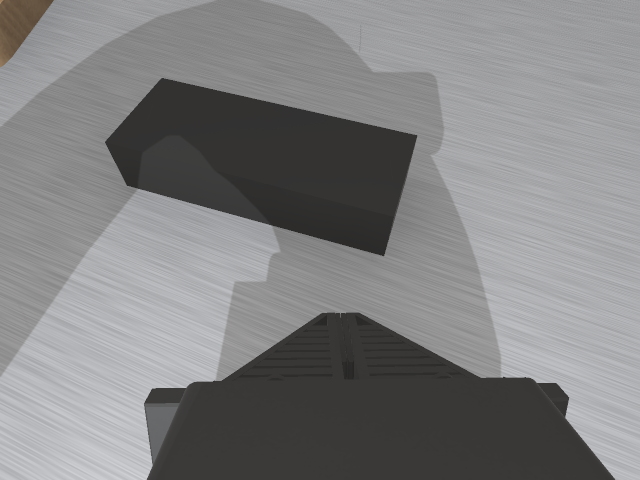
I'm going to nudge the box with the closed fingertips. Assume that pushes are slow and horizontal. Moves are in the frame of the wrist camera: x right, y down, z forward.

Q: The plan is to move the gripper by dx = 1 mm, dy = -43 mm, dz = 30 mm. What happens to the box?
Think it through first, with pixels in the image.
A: The push goes from [340, 325] to [338, 203].
In the image, it goes mostly up.
The center of mass is at [266, 161]. Projected to the push's height, it's at [267, 173].
The push's line passes right of the center of mass.
Pushing up, right of the center of mass, turns it counterclockwise.
Answer: It slides, and turns counterclockwise by about 15° (seen from above).

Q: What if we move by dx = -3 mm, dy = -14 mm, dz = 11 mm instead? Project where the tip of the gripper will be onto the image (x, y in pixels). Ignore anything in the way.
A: [330, 281]
